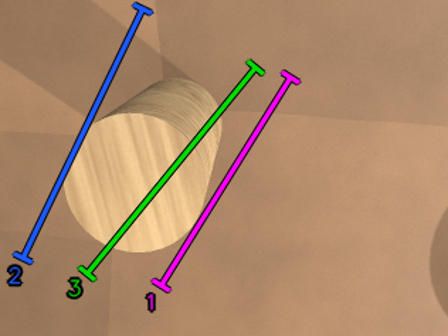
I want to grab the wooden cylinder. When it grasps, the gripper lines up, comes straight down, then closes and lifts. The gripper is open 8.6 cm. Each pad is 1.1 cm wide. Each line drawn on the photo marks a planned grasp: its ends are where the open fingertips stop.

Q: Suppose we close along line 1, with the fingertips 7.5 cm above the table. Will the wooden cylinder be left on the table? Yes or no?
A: Yes
